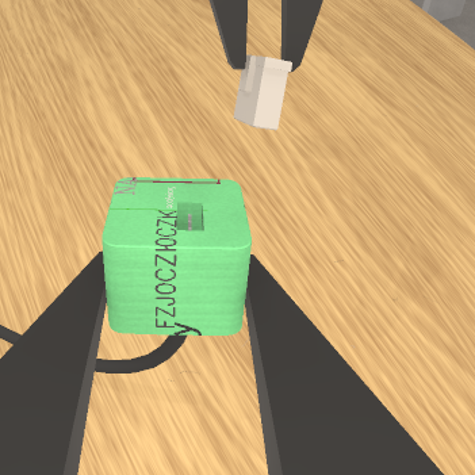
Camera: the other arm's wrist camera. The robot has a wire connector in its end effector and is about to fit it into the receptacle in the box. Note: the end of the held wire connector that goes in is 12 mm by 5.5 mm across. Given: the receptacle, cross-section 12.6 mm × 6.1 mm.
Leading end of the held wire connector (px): (254, 124)
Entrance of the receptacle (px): (190, 215)
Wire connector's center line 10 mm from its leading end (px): (262, 78)
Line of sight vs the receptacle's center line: 59°
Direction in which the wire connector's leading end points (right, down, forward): [-0.16, 0.96, 0.22]
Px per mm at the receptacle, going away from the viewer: 2.2
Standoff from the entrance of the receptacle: 22 mm
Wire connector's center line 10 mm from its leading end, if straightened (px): (257, 79)
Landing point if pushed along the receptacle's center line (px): (246, 214)
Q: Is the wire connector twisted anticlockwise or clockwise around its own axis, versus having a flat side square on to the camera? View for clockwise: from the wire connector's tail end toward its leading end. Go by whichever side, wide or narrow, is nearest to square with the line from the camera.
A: Anticlockwise
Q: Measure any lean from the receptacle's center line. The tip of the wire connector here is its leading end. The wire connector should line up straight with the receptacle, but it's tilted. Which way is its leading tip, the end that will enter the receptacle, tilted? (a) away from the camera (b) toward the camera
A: b
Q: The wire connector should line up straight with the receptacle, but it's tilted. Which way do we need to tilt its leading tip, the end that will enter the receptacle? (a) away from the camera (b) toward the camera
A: a
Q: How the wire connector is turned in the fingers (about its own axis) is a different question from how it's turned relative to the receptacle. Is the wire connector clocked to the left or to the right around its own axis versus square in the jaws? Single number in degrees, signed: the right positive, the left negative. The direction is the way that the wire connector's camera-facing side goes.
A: 14
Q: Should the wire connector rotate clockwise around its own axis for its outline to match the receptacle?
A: Yes
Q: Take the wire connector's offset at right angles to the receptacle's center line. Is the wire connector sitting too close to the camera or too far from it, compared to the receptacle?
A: Too far
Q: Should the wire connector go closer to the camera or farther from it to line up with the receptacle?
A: Closer
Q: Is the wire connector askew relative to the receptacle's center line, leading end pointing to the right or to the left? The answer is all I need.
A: Left
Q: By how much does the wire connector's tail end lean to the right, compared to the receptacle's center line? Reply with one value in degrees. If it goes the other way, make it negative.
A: 6
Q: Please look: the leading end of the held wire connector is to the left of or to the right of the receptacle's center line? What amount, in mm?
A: Right, 13 mm
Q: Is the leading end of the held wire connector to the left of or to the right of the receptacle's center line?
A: Right
